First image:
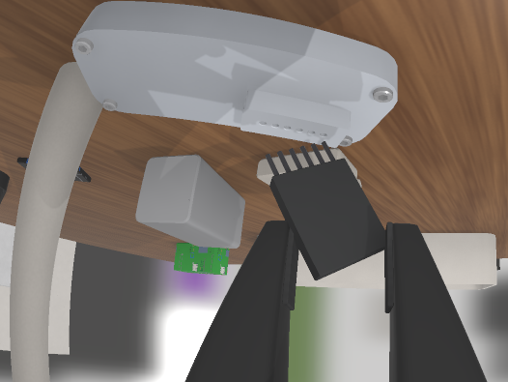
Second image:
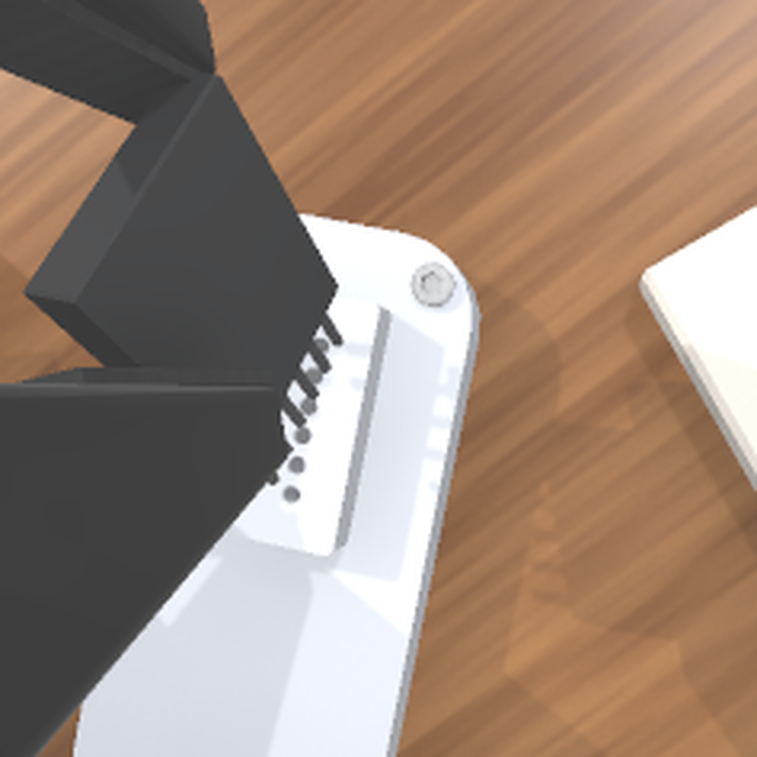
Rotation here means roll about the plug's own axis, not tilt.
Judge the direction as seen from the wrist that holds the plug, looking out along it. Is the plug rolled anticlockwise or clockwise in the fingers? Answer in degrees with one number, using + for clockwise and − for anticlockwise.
25
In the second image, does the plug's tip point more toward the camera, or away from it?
Away
